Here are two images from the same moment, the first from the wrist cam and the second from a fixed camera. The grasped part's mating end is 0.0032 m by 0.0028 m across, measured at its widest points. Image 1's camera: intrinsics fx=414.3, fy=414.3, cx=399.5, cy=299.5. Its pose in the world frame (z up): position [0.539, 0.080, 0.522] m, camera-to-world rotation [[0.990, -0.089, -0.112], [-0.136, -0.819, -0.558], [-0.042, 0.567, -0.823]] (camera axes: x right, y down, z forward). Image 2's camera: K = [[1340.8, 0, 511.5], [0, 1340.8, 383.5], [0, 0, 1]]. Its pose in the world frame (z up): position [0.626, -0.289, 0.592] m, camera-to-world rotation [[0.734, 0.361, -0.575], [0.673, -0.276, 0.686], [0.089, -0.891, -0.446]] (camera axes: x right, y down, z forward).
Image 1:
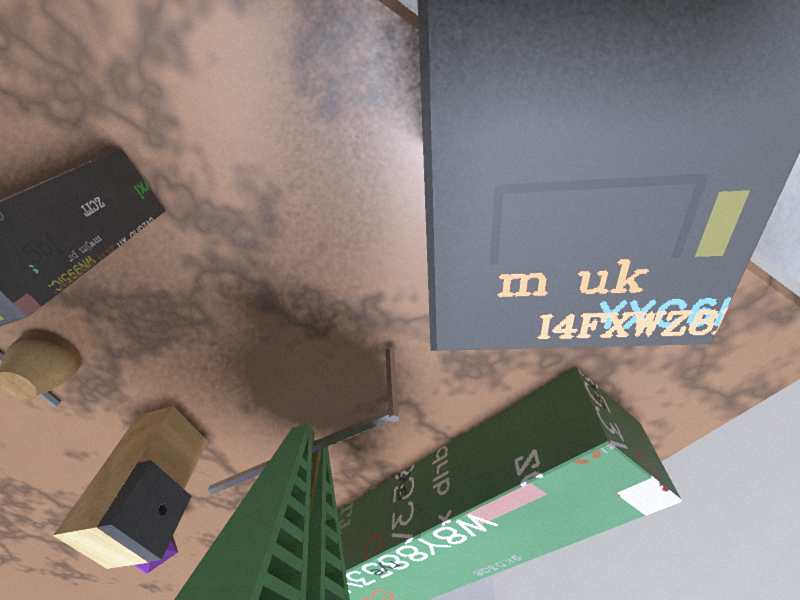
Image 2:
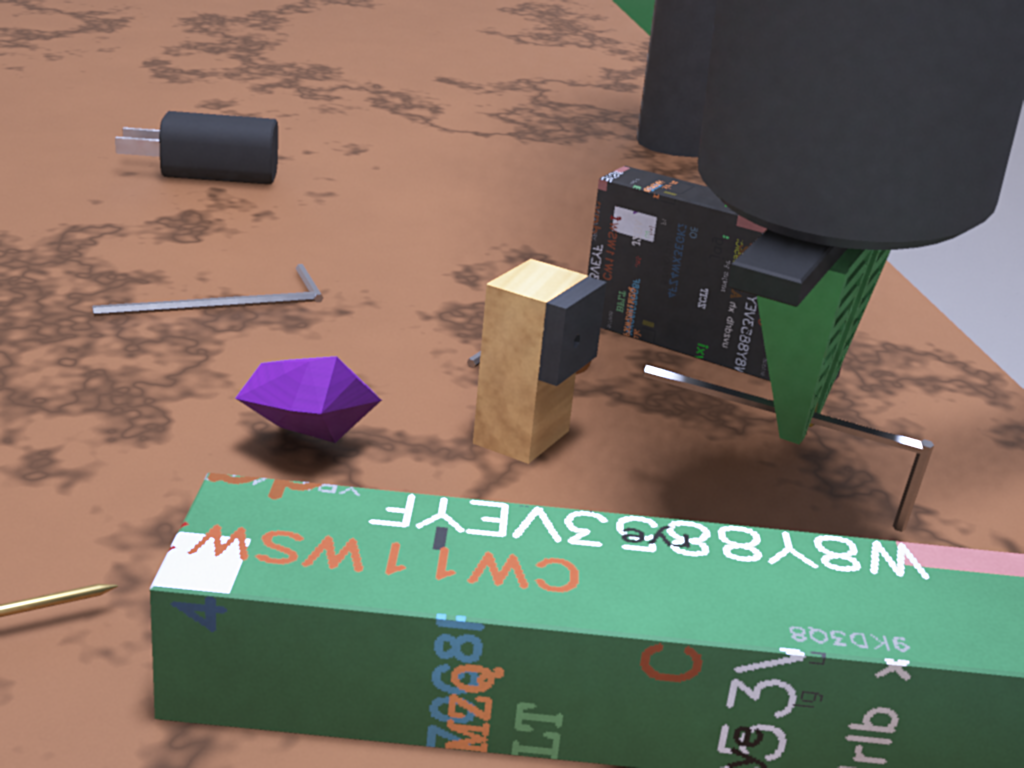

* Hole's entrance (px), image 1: (163, 509)
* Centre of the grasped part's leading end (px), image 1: (211, 489)
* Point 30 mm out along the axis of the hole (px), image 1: (239, 495)
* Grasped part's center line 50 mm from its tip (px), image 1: (336, 437)
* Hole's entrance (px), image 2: (576, 341)
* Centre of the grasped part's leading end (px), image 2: (644, 370)
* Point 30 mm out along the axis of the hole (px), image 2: (685, 375)
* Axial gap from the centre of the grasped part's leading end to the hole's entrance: 18.8 mm
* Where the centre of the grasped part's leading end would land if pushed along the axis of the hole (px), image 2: (578, 349)
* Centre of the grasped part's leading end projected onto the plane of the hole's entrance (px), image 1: (164, 498)

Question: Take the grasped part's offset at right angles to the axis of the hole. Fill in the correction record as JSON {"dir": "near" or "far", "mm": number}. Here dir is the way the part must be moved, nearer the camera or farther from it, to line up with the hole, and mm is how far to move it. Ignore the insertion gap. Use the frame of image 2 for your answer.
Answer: {"dir": "near", "mm": 2.6}

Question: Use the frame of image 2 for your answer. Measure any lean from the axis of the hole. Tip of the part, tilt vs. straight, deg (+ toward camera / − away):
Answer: 11°

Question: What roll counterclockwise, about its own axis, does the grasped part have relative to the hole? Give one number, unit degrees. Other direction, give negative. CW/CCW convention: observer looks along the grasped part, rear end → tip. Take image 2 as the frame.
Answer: 6

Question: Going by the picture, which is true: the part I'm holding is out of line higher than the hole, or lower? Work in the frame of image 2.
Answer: lower

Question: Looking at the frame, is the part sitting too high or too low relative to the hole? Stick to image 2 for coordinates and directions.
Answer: Too low

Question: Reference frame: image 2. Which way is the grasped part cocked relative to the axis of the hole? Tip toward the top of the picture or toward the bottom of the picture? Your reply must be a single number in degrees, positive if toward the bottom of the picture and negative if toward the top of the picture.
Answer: 2

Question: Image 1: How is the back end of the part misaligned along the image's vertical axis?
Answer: Tilted up

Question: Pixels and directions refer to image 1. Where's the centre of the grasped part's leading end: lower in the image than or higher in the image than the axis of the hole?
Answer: Higher
